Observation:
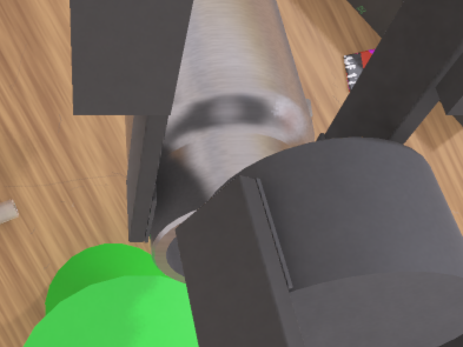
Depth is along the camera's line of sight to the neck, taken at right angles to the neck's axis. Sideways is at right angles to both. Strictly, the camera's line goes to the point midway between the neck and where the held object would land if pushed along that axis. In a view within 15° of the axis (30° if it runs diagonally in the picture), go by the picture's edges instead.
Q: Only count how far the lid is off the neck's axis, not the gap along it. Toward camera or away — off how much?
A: 13 mm toward the camera.

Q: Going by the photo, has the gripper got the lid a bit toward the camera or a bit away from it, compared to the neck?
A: A bit toward the camera, 13 mm.

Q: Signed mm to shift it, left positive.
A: 15 mm

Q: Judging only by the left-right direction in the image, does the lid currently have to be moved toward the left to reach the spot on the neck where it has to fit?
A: Yes
